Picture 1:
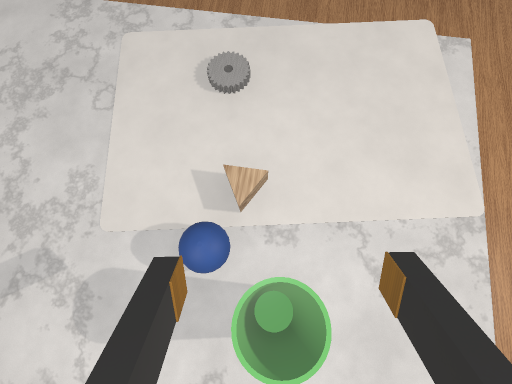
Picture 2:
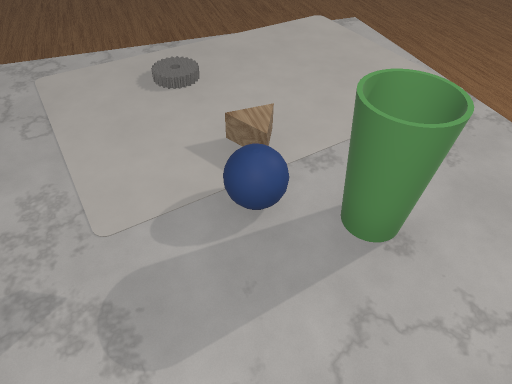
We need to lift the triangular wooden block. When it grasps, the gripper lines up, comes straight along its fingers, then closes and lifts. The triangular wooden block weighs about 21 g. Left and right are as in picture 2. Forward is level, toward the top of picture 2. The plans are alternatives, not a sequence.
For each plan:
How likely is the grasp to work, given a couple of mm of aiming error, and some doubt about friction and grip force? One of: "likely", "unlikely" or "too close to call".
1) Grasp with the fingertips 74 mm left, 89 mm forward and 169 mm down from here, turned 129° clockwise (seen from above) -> too close to call
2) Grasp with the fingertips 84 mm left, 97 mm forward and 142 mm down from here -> unlikely
